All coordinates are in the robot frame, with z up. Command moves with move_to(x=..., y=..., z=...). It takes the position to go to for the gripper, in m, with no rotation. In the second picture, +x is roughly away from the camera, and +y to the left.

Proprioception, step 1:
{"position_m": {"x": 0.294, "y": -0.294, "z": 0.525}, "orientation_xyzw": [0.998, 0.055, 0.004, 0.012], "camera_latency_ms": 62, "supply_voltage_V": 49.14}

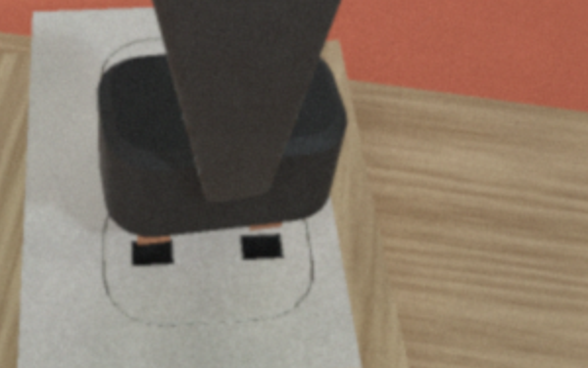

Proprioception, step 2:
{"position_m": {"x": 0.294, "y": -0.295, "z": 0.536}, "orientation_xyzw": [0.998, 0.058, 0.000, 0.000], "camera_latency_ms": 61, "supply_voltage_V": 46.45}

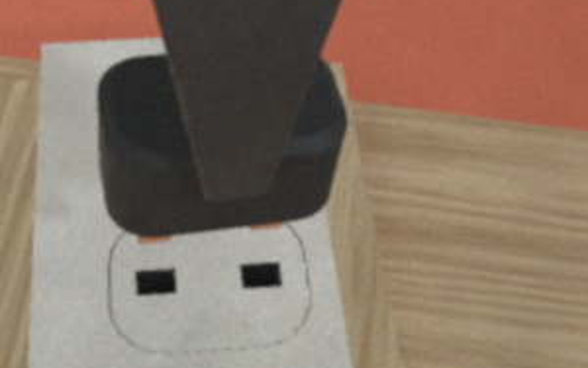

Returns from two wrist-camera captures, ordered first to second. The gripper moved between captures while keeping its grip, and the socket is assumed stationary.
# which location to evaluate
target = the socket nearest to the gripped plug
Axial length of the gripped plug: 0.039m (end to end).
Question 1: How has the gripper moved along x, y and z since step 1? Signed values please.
{"x": 0.000, "y": -0.001, "z": 0.011}
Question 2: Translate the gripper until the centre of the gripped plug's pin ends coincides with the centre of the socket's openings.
move_to(x=0.294, y=-0.295, z=0.517)
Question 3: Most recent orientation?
[0.998, 0.058, 0.000, 0.000]
